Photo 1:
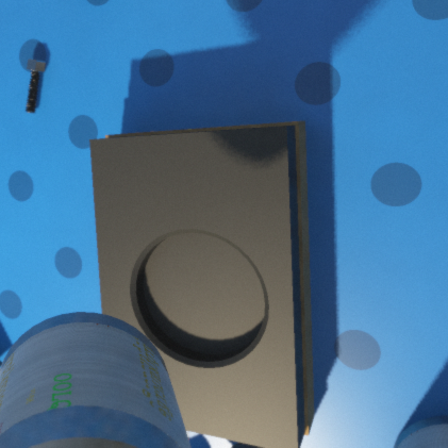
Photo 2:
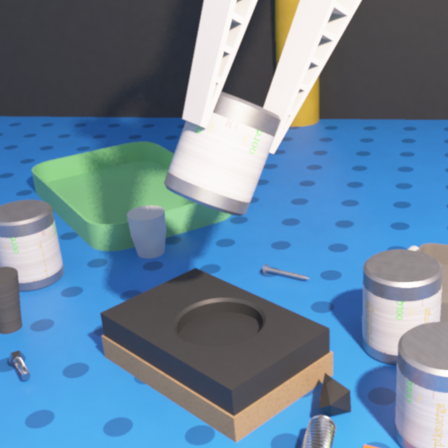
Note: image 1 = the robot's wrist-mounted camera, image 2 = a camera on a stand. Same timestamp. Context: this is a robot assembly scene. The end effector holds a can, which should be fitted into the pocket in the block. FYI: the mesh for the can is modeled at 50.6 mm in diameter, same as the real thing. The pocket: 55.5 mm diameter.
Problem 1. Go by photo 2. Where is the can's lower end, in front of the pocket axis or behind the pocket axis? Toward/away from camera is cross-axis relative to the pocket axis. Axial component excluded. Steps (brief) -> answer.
Photo 2: leading end at (203, 201), pocket at (219, 320)
Photo 1: leading end at (83, 390), pocket at (195, 299)
Let g be the gap along the axis, d the offset away from photo 2's camera, and s the offset to the right in photo 2
s ≈ -2.8 mm
In photo 2 it looks 69.8 mm out along the axis: 0.85 g + 0.52 d = 69.8
In photo 1 it looks 42.2 mm out along the axis: 0.43 g - 0.89 d - 0.12 s = 42.2
Solving: g = 85.6 mm, d = -5.7 mm
Answer: In front

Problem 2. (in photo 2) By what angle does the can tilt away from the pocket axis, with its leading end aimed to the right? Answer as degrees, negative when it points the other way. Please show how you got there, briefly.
Leading end at (203, 201)
50 mm back along its center line: (234, 120)
If it were straight, that would be at (195, 117)
The difference has a component of 38.3 px to the right
At about 1.78 px/mm, that's 38.3 / 1.78 = 21.5 mm
Its back end leans asin(21.5 / 50) = 25° that way, so its leading end points to the left
Answer: -25

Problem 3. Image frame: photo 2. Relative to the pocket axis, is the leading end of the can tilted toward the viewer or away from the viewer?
Toward
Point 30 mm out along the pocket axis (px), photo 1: (169, 322)
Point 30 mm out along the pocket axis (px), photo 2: (215, 279)
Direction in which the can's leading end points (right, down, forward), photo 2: [-0.36, 0.92, 0.13]
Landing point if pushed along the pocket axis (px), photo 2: (215, 325)
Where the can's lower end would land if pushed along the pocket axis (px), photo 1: (182, 304)

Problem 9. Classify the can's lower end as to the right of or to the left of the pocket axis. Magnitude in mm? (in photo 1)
Left, 5.5 mm

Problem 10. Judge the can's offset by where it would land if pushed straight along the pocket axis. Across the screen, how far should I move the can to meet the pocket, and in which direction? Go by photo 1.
5.5 mm to the right

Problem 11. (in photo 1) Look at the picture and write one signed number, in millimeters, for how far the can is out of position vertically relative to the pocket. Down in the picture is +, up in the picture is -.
+3.2 mm
